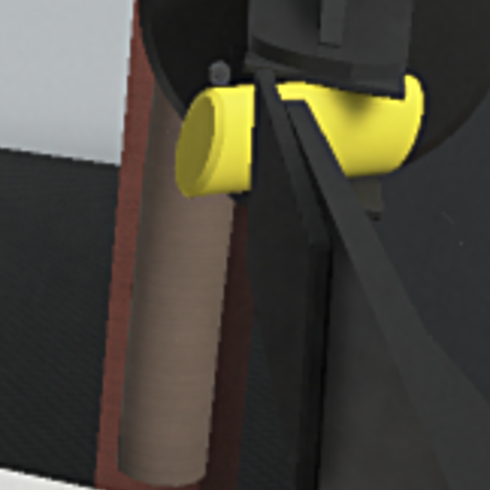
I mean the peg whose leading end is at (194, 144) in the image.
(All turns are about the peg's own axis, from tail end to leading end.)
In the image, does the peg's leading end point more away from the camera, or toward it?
toward
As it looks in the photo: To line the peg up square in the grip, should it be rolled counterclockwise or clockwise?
counterclockwise
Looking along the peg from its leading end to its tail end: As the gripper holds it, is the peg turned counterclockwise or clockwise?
clockwise
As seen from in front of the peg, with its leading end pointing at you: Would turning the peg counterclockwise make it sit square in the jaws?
yes
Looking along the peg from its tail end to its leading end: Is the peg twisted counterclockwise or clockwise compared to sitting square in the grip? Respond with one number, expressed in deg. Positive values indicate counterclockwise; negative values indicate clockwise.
10.0
